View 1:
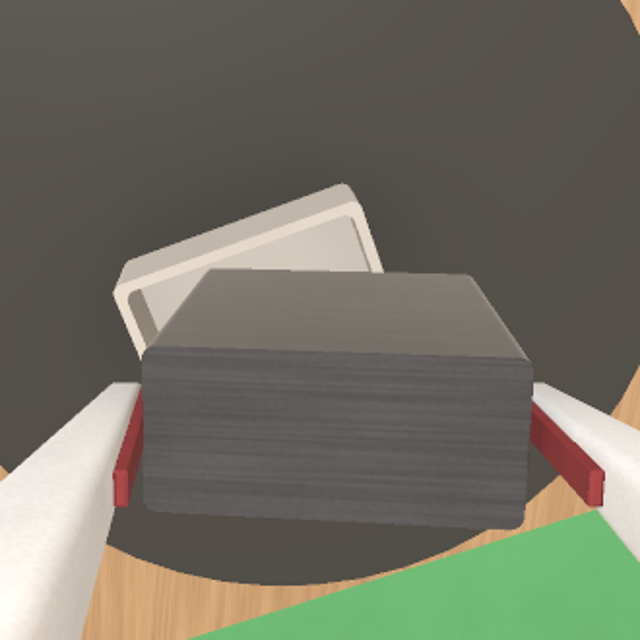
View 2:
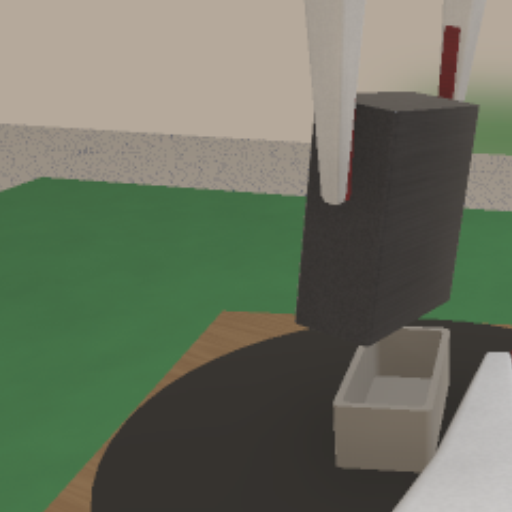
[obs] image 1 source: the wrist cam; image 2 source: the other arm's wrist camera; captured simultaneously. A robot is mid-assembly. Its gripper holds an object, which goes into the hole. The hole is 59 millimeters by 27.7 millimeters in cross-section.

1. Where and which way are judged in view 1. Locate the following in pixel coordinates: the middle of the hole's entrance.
[256, 304]
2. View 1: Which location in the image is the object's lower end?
[336, 331]
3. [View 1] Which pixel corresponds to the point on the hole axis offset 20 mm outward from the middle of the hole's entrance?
[257, 331]
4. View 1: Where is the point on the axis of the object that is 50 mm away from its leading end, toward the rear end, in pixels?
[333, 400]
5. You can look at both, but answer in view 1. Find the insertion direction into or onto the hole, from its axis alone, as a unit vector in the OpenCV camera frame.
[0.00, -0.29, 0.96]
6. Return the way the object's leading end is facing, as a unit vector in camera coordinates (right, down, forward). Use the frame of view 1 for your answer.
[0.11, -0.19, 0.97]
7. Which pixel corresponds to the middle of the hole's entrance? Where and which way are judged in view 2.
[396, 363]
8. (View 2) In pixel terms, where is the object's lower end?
[378, 310]
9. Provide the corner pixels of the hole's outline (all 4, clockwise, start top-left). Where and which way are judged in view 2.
[373, 327], [443, 330], [424, 406], [341, 402]
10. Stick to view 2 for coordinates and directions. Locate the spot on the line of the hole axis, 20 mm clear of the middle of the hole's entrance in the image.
[396, 312]
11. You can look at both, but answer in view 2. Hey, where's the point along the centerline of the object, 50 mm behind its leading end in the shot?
[396, 161]
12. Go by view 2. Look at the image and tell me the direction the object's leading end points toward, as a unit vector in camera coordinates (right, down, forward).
[-0.15, 0.94, 0.30]
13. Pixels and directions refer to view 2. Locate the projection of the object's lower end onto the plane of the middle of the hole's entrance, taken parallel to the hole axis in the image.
[379, 385]
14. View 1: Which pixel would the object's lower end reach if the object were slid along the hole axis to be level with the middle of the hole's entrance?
[325, 294]
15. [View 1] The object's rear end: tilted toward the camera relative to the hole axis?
yes
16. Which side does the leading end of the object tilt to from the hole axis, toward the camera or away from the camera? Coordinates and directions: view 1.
away
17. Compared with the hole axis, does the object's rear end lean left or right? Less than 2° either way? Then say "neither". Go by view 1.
left
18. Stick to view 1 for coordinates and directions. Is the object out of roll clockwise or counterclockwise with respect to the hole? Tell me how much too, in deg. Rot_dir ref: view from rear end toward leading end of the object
clockwise, 20°
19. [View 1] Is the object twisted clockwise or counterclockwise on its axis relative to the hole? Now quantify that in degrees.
clockwise, 20°
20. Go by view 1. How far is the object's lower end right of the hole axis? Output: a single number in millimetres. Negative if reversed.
17.2
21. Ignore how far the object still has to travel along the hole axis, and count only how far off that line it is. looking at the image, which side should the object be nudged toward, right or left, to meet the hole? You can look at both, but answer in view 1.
left
